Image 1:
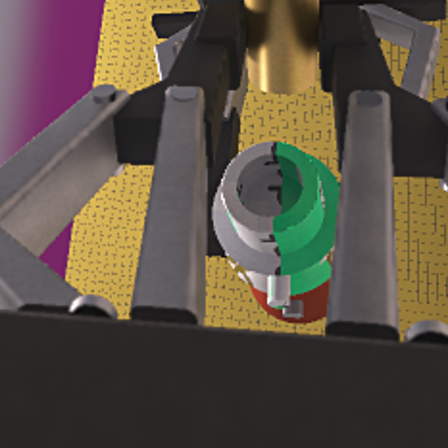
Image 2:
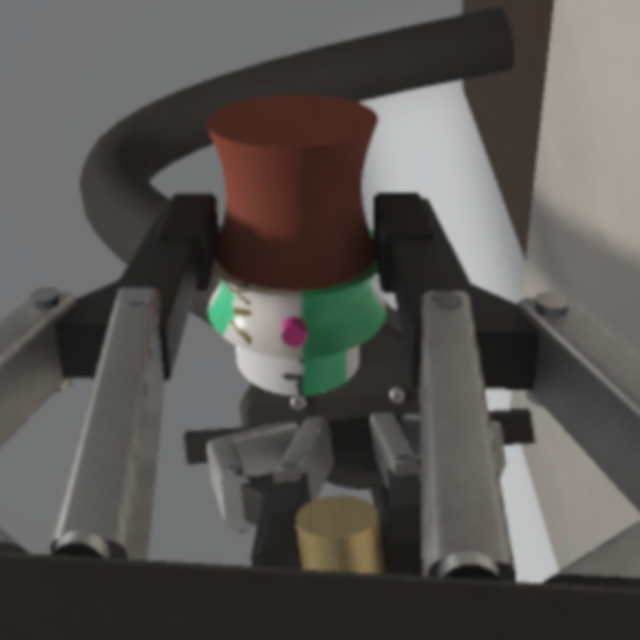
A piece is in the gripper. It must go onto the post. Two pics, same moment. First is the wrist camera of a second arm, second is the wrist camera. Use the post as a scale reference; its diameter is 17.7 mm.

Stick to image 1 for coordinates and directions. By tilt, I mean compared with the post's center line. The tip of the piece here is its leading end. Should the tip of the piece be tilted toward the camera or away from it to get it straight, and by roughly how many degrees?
Away from the camera, 18°
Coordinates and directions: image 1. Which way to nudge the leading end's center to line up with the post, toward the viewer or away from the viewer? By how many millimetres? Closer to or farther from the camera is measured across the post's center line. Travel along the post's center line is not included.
2.4 mm away
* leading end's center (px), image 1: (269, 184)
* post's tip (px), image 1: (282, 73)
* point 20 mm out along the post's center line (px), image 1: (284, 136)
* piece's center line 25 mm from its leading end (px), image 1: (283, 226)
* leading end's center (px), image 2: (297, 356)
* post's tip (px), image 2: (336, 515)
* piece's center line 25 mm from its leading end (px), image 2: (294, 256)
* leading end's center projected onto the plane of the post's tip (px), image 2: (318, 510)
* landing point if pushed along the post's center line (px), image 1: (266, 79)
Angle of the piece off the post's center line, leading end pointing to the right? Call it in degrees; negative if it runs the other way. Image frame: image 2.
-6
